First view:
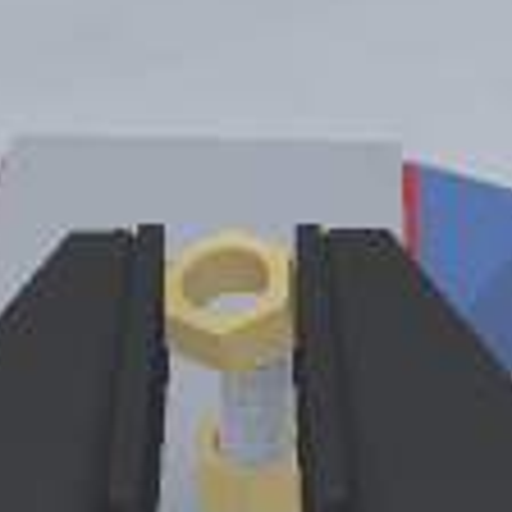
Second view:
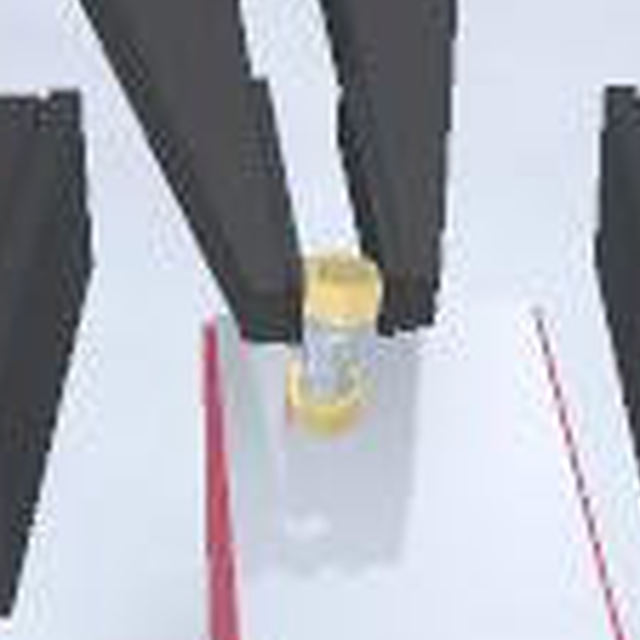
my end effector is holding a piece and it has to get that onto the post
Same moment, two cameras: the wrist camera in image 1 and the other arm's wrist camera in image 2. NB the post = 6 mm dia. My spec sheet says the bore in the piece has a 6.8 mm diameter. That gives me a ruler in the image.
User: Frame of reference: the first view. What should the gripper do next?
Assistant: Tilt the piece's tail end 9° right and 13° to the far side, pivoting on its leading end. Shift the piece 1.5 mm right and 1.1 mm to the far side. Then slide it straight on.
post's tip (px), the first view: [254, 341]
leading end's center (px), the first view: [236, 323]
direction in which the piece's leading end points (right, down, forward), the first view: [0.18, 0.69, 0.70]
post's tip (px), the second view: [327, 328]
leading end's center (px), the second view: [337, 306]
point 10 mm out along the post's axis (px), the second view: [329, 271]
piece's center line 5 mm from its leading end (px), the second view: [343, 272]
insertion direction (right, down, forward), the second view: [-0.01, 0.78, 0.62]
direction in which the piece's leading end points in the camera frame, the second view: [-0.13, 0.90, 0.41]
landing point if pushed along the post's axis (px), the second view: [337, 320]
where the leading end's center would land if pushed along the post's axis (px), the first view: [236, 350]
